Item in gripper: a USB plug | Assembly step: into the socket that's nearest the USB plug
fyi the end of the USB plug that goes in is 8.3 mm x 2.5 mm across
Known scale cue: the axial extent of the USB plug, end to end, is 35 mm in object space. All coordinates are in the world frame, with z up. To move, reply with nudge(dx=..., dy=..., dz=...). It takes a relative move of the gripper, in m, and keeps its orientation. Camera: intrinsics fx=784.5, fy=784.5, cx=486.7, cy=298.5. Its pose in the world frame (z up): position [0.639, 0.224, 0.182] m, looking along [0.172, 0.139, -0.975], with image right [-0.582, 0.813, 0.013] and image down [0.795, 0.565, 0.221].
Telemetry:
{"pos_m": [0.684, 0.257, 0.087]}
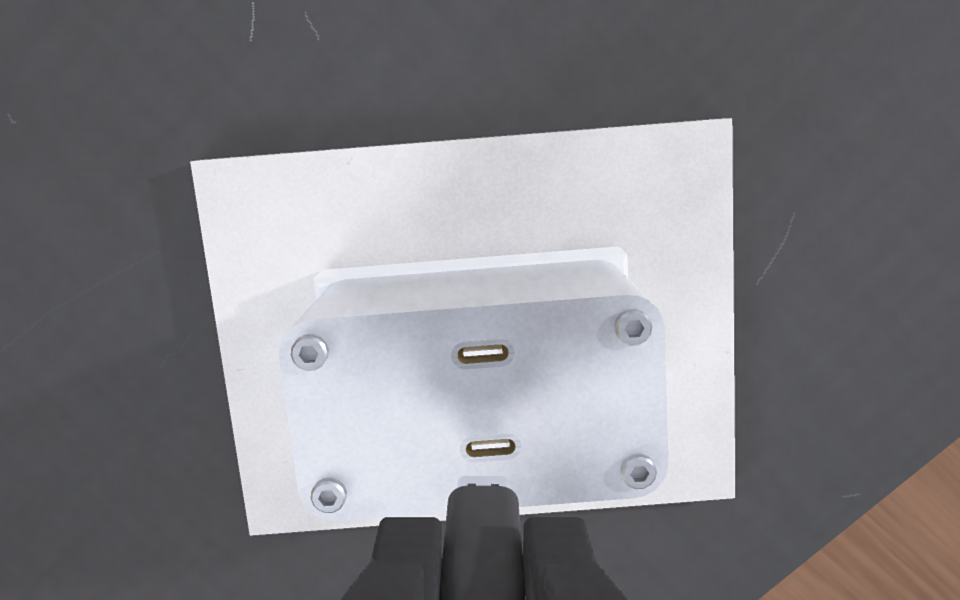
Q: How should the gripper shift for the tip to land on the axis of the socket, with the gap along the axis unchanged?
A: nudge(dx=-0.002, dy=0.001, dz=0.000)
